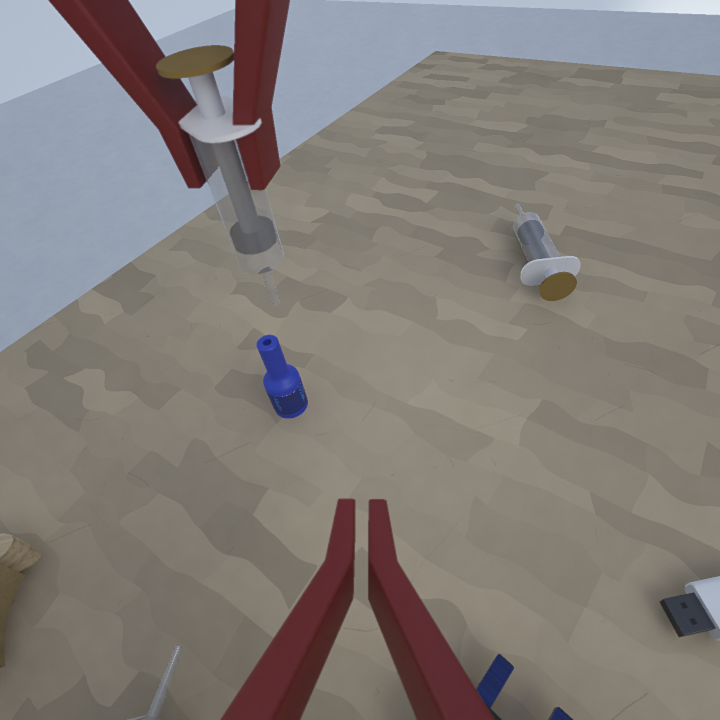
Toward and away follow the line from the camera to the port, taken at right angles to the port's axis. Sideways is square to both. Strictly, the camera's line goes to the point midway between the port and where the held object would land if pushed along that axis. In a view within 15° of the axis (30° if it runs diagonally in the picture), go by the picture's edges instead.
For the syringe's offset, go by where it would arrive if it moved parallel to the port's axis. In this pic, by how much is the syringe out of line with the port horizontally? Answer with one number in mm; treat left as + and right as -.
-9.8 mm

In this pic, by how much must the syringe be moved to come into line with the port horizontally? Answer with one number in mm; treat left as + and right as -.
+9.8 mm

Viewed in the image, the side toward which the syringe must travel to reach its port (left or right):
Left
